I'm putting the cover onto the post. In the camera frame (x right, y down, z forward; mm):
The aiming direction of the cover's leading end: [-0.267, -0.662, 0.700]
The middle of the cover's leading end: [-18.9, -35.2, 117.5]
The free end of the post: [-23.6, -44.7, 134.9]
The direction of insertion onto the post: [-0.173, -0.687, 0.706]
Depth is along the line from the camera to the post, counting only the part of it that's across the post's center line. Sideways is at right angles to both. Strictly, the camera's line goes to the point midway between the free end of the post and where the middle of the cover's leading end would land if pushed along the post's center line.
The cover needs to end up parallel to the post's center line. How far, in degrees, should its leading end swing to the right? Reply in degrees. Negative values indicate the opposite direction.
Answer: 6
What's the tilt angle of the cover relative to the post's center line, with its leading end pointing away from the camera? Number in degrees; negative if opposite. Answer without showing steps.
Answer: 1
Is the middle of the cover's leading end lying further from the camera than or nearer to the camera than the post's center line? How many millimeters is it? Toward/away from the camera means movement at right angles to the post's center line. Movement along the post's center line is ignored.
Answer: Nearer, 5.3 mm
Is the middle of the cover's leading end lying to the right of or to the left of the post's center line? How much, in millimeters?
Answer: Right, 1.3 mm
